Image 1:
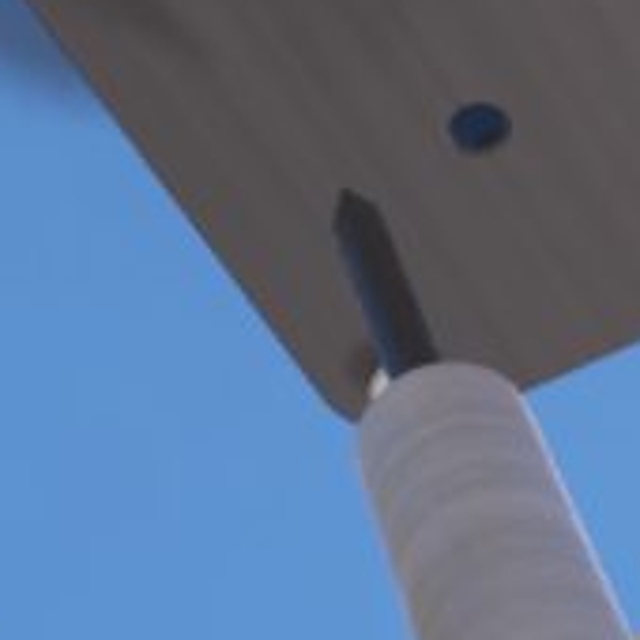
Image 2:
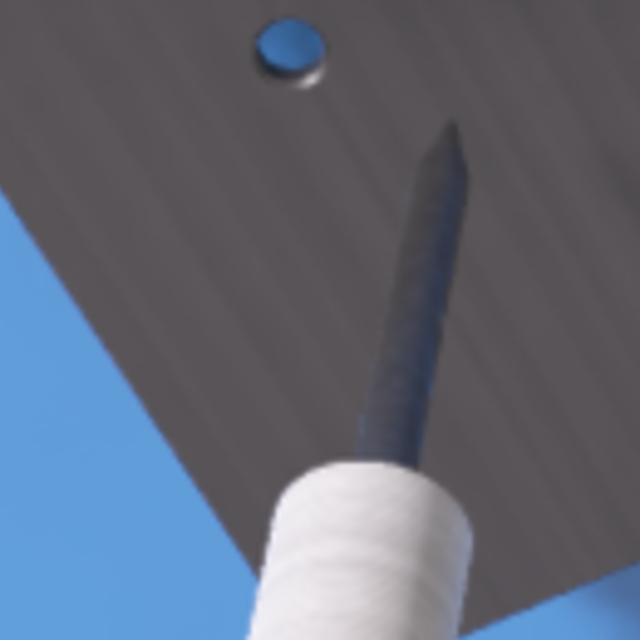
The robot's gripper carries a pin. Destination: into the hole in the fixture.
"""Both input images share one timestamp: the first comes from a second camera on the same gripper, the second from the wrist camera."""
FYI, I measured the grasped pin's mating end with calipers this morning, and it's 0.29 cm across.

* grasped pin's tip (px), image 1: (344, 190)
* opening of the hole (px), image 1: (477, 130)
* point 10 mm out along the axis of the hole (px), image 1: (493, 235)
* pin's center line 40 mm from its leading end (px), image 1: (493, 569)
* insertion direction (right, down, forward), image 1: [-0.04, -0.58, 0.81]
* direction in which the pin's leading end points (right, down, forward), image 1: [-0.15, -0.40, 0.90]
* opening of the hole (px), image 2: (290, 54)
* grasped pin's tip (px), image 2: (451, 122)
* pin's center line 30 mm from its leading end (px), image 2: (369, 555)
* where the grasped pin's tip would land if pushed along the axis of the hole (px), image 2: (452, 64)
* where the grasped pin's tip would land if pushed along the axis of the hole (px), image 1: (339, 127)
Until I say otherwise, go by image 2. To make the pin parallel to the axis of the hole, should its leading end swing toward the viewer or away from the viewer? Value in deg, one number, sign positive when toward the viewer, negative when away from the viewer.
-12
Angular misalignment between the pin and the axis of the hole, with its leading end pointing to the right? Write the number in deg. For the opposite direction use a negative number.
6
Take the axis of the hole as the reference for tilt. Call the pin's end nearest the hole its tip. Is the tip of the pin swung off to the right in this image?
Yes.
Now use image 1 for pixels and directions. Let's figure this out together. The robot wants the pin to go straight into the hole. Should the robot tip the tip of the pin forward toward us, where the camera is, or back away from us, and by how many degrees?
Forward toward us, 11 degrees.
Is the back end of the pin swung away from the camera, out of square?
No
